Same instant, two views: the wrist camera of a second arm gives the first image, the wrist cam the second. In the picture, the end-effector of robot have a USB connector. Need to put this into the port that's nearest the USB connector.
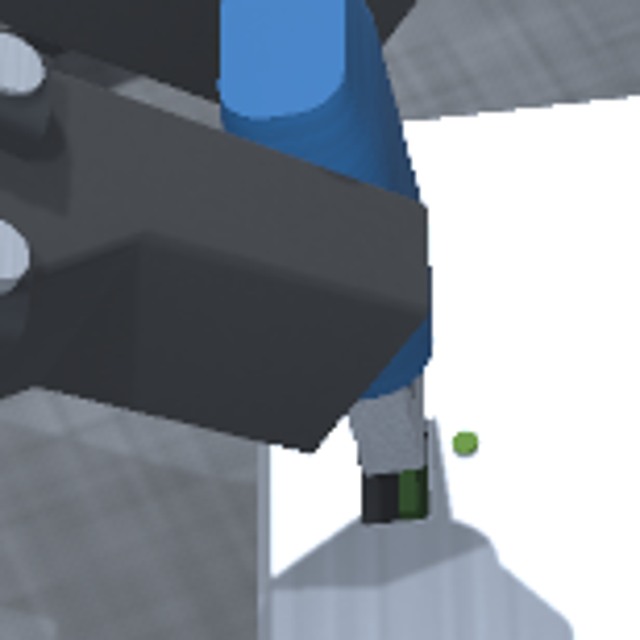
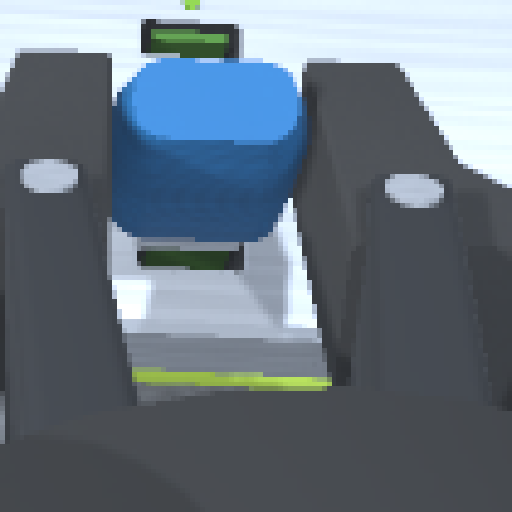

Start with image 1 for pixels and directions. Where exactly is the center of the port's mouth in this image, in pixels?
(392, 452)
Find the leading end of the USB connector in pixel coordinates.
(394, 409)
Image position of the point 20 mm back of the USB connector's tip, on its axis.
(339, 225)
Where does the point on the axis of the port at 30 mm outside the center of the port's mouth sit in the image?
(329, 187)
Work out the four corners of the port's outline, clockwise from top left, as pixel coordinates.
(357, 387), (425, 380), (430, 519), (359, 526)
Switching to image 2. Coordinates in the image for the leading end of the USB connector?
(186, 232)
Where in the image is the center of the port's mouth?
(190, 249)
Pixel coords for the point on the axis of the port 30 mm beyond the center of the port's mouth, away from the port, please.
(226, 146)
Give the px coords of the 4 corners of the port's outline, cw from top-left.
(138, 226), (243, 231), (244, 272), (137, 266)
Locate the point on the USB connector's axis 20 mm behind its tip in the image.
(199, 171)
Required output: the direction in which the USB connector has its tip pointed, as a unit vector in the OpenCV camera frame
[-0.02, 0.43, 0.90]
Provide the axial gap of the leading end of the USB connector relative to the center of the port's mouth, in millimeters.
3.8
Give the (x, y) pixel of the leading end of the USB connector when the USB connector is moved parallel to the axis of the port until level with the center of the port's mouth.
(182, 243)
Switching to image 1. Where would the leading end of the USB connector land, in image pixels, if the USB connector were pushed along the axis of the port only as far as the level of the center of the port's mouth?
(401, 440)
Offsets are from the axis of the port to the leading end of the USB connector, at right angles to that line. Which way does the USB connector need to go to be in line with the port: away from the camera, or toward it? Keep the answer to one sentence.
It needs to go toward the camera.
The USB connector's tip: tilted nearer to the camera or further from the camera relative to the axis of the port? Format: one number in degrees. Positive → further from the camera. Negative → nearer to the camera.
-3
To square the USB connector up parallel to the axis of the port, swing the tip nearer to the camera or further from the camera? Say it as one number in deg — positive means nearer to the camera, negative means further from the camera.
-3
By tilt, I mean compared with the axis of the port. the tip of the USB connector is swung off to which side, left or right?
right
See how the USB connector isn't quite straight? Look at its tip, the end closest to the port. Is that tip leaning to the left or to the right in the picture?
Right
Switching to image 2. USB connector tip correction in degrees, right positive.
-2
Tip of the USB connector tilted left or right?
Right
